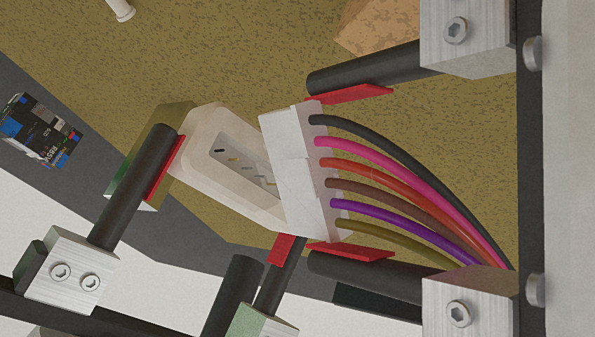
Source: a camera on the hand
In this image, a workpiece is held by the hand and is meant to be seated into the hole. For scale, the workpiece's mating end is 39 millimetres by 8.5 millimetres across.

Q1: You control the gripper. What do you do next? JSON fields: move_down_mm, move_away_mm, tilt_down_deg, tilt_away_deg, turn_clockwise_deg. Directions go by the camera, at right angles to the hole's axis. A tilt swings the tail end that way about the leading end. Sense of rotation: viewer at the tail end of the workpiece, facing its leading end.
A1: {"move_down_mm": -0.2, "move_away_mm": -0.2, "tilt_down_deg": 0, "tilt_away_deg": 0, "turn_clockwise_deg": -43}
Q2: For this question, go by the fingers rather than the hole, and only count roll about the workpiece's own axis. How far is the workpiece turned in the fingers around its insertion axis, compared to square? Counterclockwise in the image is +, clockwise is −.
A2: 18°
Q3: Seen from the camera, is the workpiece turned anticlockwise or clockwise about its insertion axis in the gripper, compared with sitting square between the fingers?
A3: Anticlockwise
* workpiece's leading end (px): (284, 172)
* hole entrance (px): (260, 172)
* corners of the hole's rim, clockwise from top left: (220, 129), (305, 187), (296, 209), (207, 154)
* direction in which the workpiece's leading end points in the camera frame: [-0.62, 0.01, 0.79]
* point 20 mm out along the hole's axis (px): (296, 172)
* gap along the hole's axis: 13.5 mm
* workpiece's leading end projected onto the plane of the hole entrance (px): (261, 173)
